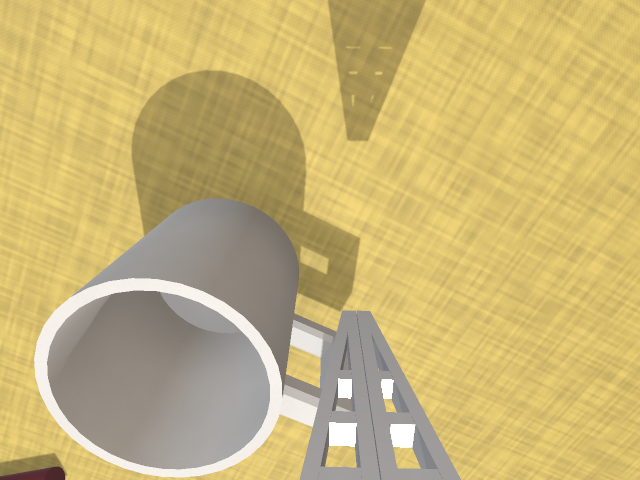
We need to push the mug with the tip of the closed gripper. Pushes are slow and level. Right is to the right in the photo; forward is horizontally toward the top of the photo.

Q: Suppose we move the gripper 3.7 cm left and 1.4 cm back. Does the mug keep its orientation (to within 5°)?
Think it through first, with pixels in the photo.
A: The push goes from (355, 317) to (230, 358).
In the photo, it goes mostly left.
The center of mass is at (219, 314). Projected to the push's height, it's at (191, 374).
The push's line passes through the center of mass.
Pushing left, through the center of mass, slides it with almost no turn.
Answer: Yes.

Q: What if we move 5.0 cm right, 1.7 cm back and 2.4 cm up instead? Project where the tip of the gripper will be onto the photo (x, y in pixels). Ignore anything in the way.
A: (564, 432)

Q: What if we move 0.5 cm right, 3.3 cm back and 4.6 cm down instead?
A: (356, 326)

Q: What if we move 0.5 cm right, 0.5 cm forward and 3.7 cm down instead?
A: (363, 253)

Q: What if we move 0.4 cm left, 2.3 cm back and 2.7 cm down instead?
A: (338, 332)

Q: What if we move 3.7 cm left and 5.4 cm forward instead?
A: (210, 122)

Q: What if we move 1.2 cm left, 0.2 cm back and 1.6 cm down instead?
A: (314, 296)

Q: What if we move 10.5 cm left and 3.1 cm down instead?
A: (60, 270)

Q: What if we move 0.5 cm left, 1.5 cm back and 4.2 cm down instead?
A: (335, 292)
